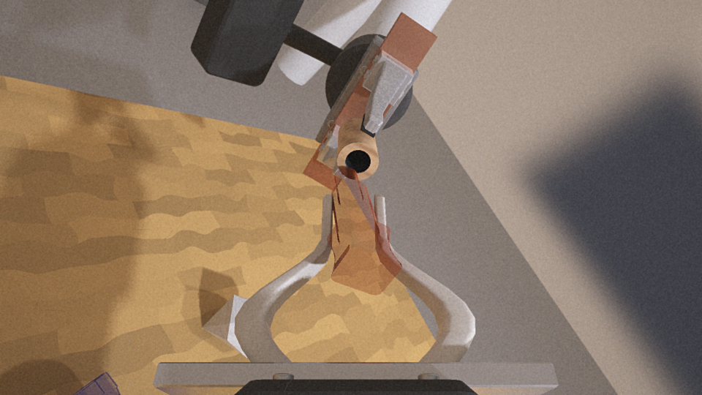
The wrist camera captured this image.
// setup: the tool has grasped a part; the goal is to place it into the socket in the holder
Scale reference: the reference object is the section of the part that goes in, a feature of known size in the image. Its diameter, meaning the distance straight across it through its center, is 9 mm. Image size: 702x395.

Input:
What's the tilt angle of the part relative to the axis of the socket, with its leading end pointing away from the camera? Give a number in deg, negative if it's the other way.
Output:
-3
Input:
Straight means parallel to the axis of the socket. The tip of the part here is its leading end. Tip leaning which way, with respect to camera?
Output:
Toward the camera.
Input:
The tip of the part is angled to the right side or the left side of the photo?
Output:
It is angled to the left side.
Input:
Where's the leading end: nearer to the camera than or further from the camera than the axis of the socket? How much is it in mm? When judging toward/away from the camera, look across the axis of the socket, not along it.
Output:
5.8 mm further
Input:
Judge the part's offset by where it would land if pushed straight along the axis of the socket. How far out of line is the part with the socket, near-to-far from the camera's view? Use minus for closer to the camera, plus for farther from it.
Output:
+5.8 mm
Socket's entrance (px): (358, 161)
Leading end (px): (345, 176)
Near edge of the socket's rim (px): (357, 150)
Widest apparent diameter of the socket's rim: 24 px
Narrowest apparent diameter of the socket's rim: 22 px
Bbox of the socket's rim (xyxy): [345, 150, 370, 172]
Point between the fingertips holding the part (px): (353, 198)
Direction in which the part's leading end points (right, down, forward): [-0.12, -0.54, 0.83]
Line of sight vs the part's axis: 31 degrees
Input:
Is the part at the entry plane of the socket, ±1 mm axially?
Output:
Yes
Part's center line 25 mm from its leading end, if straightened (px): (346, 211)
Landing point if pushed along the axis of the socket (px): (345, 175)
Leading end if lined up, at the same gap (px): (358, 162)
